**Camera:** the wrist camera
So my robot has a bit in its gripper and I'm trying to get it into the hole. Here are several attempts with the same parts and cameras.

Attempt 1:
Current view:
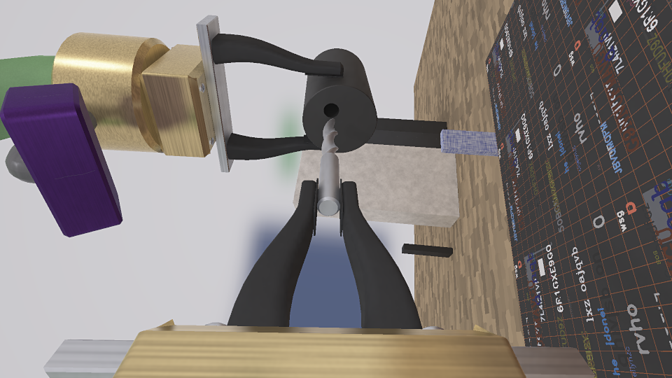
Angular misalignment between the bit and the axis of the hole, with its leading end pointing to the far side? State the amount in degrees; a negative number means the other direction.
8
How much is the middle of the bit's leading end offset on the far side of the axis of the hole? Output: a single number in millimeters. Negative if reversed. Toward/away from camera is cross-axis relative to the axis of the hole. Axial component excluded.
6.7
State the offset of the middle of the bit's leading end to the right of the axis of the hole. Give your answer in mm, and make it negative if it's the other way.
-0.6
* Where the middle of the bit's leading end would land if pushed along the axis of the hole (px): [330, 120]
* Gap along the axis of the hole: 5.0 mm

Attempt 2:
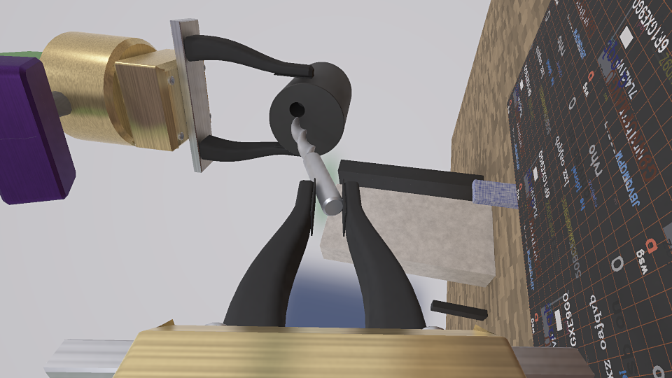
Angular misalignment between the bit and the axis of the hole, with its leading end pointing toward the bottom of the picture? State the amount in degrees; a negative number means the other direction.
-2
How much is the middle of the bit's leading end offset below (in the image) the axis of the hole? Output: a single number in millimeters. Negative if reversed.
6.9
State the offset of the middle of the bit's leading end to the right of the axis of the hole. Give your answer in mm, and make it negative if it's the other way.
-0.7
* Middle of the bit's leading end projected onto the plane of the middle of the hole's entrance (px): [296, 121]
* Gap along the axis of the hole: 4.1 mm

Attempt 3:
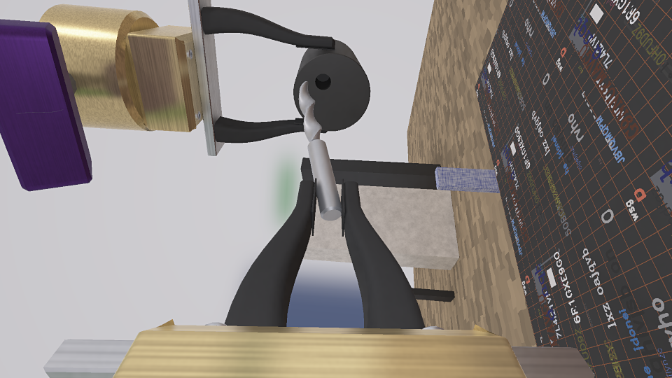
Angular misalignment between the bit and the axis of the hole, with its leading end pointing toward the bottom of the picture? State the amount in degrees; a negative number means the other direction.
-18
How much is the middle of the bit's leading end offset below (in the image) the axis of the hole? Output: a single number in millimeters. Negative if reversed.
0.3
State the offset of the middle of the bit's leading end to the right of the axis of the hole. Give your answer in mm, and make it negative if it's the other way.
-10.6
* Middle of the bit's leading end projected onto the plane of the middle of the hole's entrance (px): [304, 82]
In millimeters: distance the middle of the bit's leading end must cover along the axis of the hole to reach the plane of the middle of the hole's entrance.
Can't tell exactly from nearly end-on: roughly 6 to 27 mm. A look from the side would settle it.

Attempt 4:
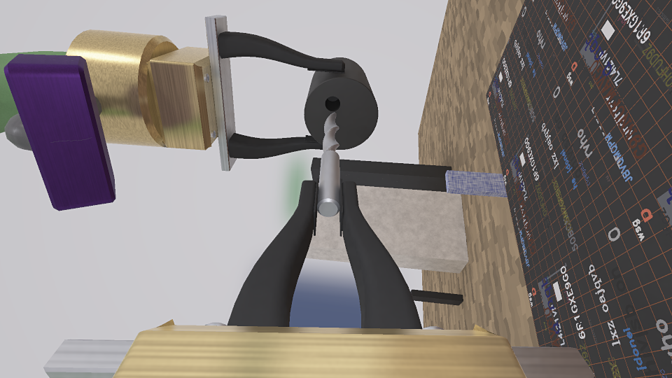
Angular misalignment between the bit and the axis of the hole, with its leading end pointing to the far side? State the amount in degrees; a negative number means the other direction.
-3
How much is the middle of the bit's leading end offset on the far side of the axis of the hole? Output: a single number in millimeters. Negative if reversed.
6.4
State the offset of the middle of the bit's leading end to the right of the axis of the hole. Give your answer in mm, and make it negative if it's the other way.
-0.2
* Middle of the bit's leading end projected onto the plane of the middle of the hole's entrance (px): [332, 114]
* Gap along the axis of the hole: 8.2 mm

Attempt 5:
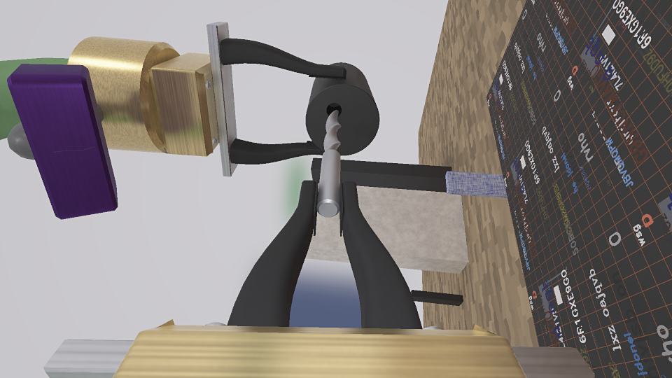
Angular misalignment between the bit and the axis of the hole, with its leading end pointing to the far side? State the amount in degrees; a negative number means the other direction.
-4
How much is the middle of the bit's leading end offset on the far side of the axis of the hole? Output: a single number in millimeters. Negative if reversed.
1.4
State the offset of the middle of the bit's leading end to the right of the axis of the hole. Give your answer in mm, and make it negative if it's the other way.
0.0
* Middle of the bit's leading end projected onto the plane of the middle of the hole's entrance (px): [334, 112]
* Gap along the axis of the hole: 6.6 mm

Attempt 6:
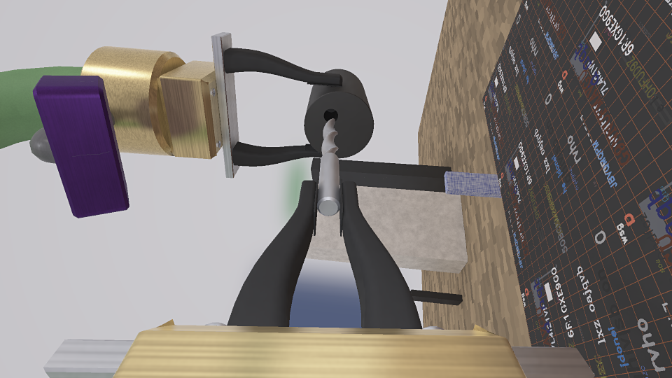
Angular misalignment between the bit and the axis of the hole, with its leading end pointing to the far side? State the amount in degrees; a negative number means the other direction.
0
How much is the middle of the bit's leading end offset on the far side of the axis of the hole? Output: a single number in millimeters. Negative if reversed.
0.0
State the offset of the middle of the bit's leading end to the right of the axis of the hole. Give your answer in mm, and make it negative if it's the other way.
0.0
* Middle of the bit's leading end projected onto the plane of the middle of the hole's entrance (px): [330, 115]
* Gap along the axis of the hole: 16.4 mm

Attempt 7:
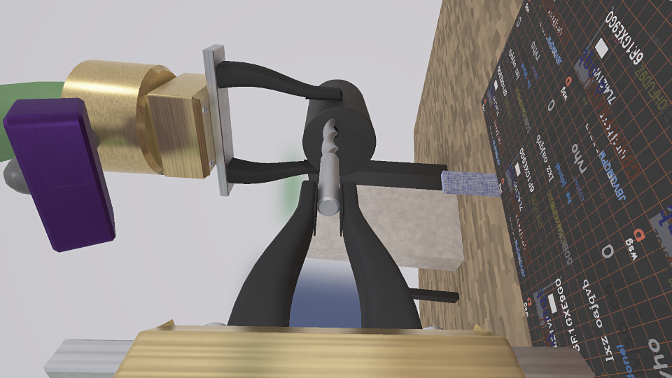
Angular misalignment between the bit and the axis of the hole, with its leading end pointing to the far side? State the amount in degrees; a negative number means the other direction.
0
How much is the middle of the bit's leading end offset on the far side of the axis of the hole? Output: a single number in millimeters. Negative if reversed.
-5.2
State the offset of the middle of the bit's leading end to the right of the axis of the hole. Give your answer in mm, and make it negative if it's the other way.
0.0
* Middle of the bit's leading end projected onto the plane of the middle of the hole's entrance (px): [330, 124]
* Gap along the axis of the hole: 0.2 mm

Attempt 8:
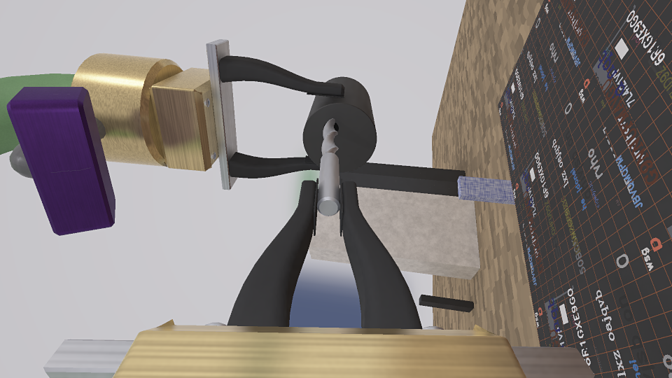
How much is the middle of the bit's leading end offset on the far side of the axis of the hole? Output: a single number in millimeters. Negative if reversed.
-2.7
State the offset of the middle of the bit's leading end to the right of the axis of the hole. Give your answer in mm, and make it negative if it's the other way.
-0.6
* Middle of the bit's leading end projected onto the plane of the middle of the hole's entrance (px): [330, 124]
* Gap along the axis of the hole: 1.1 mm
